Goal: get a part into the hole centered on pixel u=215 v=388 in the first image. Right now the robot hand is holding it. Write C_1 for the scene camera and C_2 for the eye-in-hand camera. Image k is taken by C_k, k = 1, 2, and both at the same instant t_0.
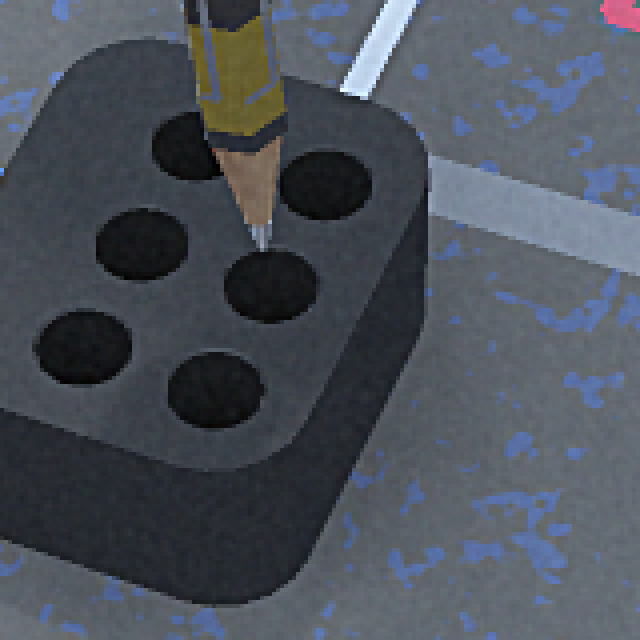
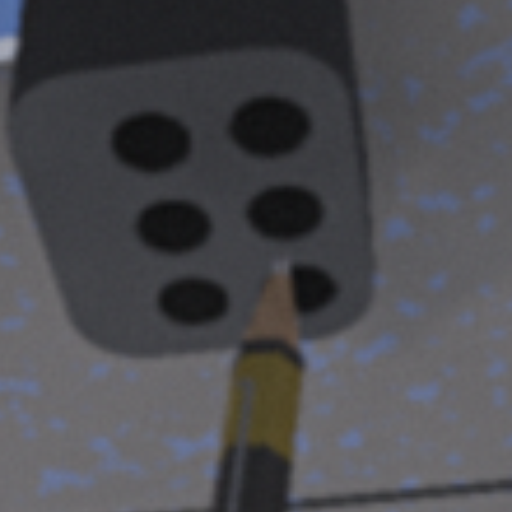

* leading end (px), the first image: (263, 247)
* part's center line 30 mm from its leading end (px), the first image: (233, 55)
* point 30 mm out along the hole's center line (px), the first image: (206, 217)
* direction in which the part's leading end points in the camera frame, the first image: [0.11, 0.62, 0.78]
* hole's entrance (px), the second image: (299, 291)
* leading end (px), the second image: (283, 255)
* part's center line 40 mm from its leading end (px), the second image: (252, 478)
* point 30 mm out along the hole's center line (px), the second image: (303, 448)
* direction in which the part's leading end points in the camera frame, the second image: [0.15, -0.80, 0.58]
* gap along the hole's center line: 7 mm
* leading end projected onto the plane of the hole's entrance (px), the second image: (282, 218)
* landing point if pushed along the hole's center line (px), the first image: (264, 286)
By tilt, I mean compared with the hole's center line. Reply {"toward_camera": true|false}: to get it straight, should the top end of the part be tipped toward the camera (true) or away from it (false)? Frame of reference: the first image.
{"toward_camera": true}
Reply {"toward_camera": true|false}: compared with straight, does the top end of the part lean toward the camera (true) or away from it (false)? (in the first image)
{"toward_camera": false}
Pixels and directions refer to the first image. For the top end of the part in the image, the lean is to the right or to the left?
left
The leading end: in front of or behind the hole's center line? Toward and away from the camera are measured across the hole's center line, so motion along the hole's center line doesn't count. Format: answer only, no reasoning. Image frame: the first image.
behind
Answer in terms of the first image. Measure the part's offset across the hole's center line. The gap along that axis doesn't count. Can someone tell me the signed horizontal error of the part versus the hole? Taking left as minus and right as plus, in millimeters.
+6 mm
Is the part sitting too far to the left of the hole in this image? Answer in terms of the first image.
No
